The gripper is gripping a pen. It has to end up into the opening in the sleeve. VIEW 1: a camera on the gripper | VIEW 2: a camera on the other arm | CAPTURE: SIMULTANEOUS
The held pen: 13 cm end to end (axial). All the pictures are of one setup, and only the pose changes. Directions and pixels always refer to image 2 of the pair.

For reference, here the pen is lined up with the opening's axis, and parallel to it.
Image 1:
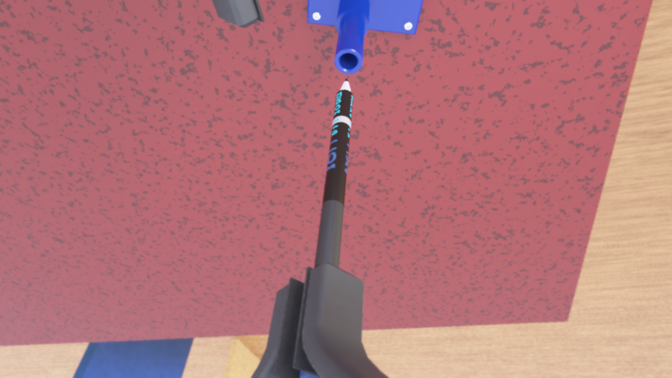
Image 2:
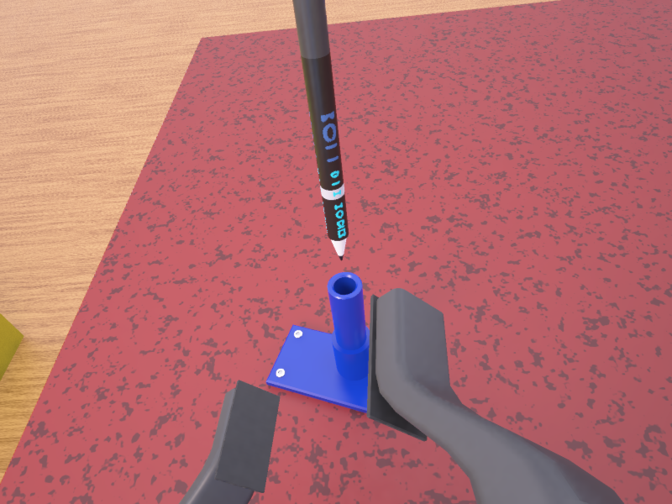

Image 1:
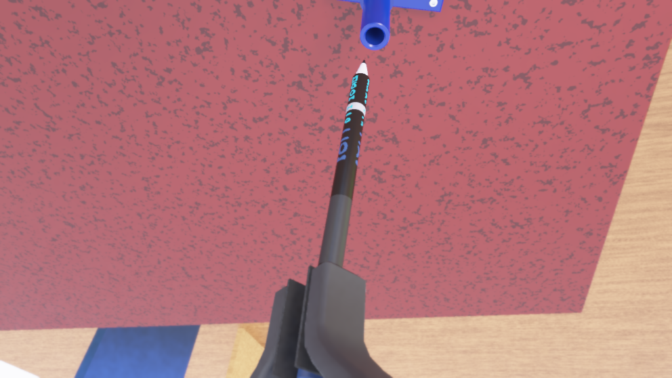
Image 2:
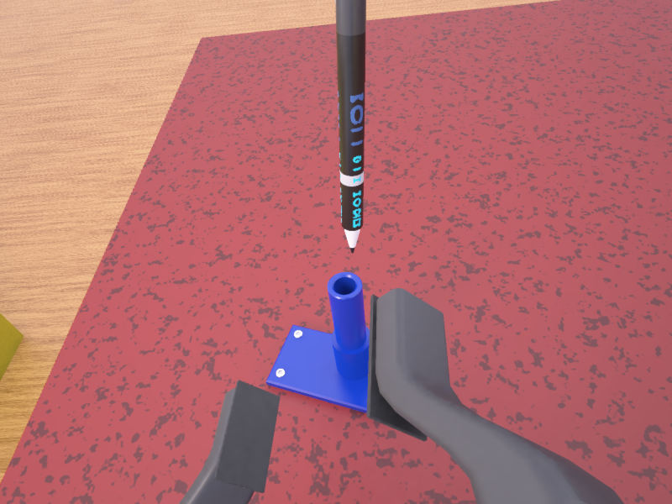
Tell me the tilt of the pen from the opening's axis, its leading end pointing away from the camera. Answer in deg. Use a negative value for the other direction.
-3
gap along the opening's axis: 17 mm

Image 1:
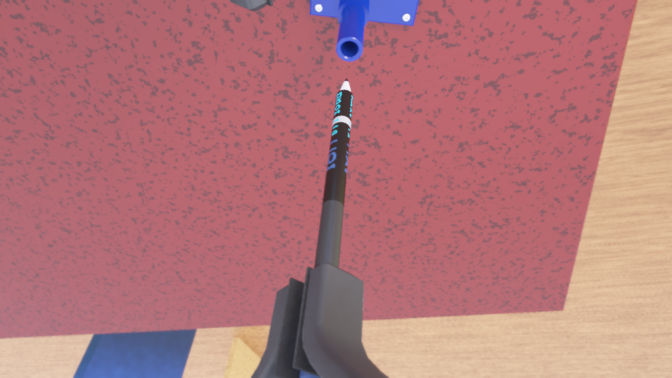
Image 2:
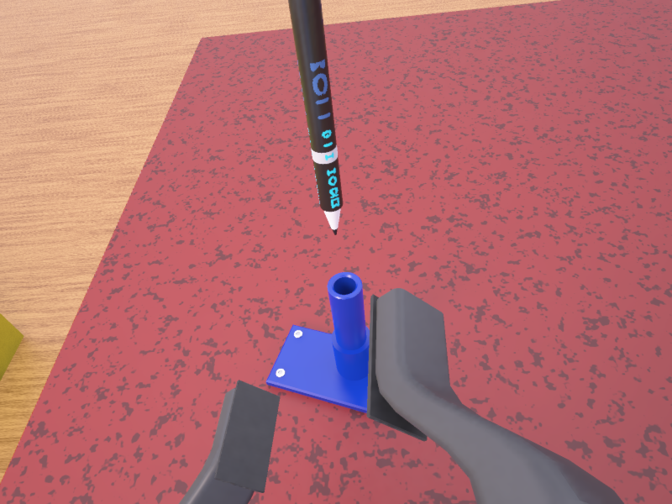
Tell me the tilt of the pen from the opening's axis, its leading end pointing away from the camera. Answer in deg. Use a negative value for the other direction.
0
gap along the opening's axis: 29 mm

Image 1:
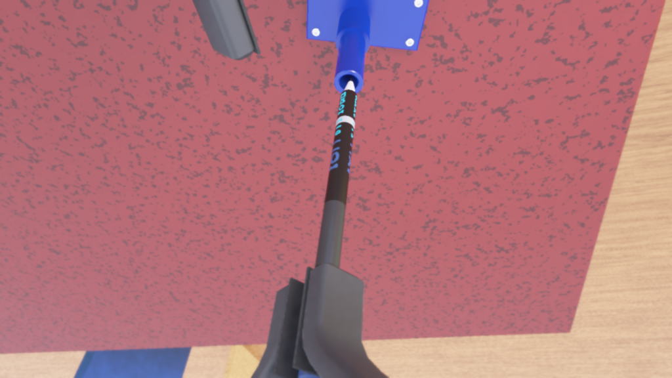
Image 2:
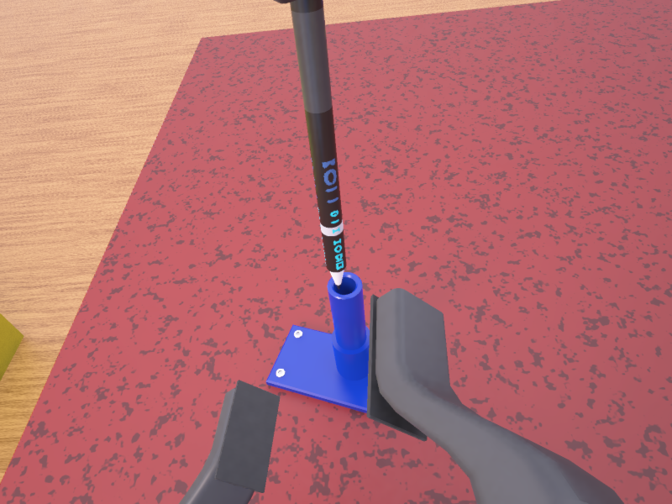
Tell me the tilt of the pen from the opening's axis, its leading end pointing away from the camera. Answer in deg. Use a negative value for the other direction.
0
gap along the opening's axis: 2 mm
